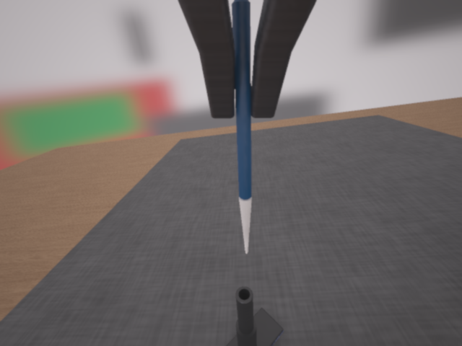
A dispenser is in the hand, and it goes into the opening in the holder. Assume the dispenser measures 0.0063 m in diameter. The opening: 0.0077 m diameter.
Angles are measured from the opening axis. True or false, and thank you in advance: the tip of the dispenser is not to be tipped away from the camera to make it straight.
False
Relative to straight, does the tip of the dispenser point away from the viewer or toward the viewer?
toward
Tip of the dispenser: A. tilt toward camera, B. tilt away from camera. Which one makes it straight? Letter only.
B
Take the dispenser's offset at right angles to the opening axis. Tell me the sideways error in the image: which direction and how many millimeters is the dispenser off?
Right, 2.8 mm
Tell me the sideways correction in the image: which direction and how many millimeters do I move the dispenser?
Left, 2.8 mm
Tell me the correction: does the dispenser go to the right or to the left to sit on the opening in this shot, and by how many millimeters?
To the left, 2.8 millimeters
